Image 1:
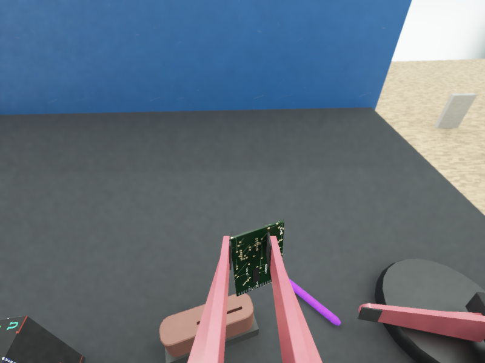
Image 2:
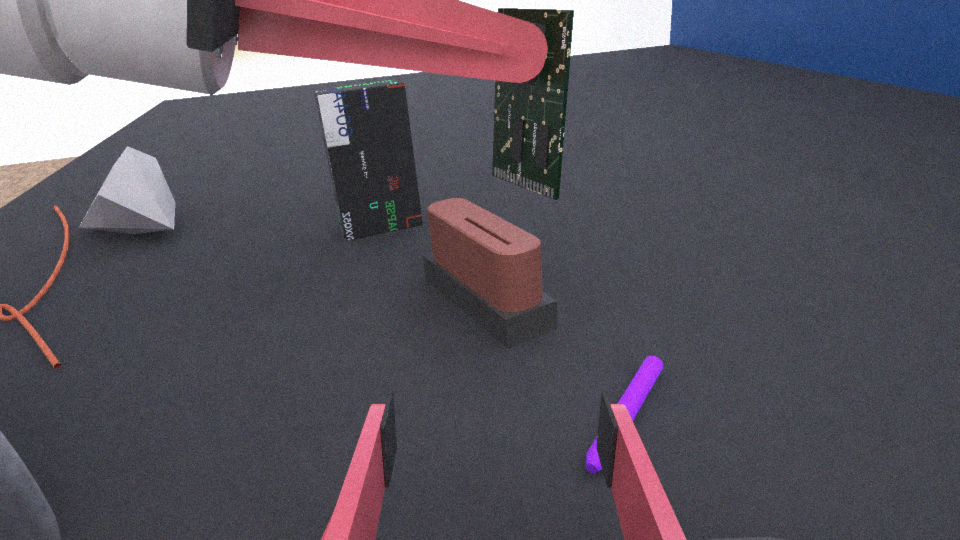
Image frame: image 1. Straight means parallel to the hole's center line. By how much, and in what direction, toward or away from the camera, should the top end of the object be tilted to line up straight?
6° toward the camera
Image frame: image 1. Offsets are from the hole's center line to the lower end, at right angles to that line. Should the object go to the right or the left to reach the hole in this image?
The left
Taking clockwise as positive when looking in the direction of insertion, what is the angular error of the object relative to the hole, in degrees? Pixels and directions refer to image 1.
-5°
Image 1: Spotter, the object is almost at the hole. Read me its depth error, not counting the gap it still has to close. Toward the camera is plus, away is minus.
-6.6 mm
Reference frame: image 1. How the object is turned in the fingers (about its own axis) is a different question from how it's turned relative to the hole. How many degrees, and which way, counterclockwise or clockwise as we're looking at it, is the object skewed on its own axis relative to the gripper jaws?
23 degrees counterclockwise
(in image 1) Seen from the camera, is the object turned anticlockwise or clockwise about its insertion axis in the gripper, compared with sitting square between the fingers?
Anticlockwise
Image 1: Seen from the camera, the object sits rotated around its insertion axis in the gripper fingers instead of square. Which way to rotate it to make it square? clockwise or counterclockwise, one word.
clockwise
